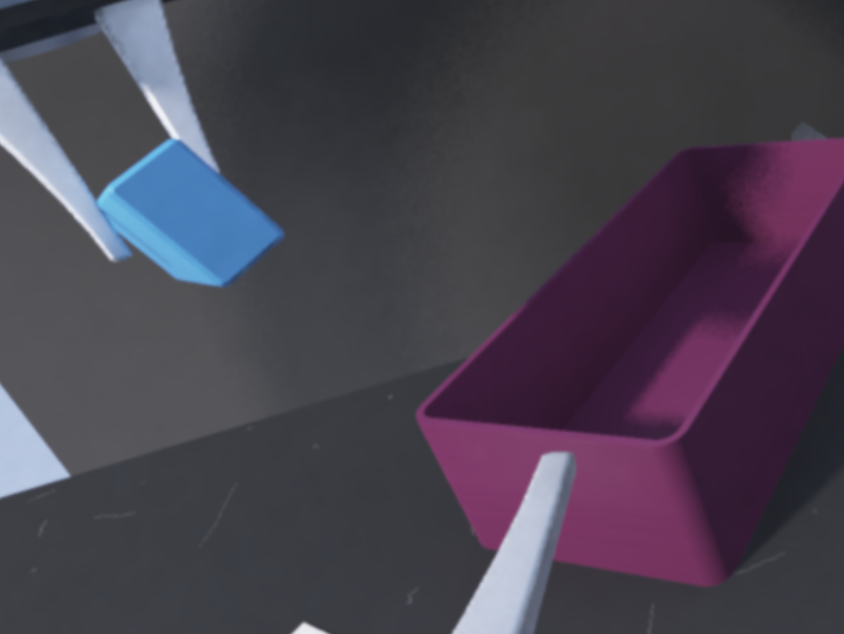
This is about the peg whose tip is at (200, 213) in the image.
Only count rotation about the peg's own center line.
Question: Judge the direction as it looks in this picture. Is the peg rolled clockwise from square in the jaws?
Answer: No
